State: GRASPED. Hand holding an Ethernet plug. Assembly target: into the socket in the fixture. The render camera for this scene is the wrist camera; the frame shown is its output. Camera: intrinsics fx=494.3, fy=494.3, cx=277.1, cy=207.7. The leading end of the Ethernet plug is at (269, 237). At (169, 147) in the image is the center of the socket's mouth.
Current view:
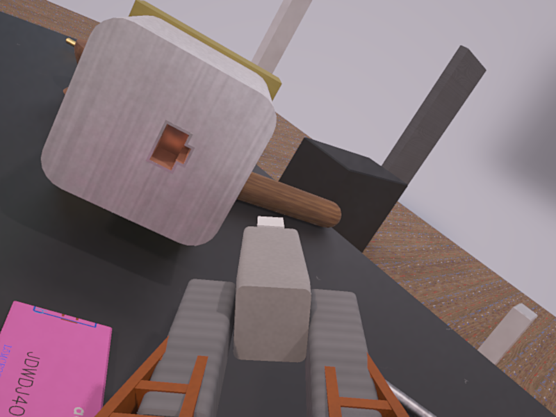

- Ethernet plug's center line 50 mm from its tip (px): (271, 318)
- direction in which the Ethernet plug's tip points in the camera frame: [-0.03, -0.22, 0.98]
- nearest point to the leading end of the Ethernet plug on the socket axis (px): (160, 164)
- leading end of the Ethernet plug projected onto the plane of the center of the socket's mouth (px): (266, 214)
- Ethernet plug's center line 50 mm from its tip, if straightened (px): (282, 358)

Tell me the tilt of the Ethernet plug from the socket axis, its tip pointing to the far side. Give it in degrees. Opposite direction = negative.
9

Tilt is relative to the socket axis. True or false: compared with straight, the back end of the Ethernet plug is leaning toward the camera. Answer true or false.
true

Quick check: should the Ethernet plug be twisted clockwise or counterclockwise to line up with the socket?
clockwise

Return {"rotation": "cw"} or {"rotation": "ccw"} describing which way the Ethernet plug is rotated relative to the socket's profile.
{"rotation": "ccw"}

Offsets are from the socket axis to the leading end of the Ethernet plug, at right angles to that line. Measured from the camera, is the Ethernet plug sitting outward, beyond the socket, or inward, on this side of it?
Outward

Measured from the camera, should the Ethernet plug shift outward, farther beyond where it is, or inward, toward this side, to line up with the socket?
Inward

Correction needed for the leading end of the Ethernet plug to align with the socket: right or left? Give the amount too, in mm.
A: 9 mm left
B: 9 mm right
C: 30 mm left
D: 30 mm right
C

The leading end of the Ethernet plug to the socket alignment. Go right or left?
left

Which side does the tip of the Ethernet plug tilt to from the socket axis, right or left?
right
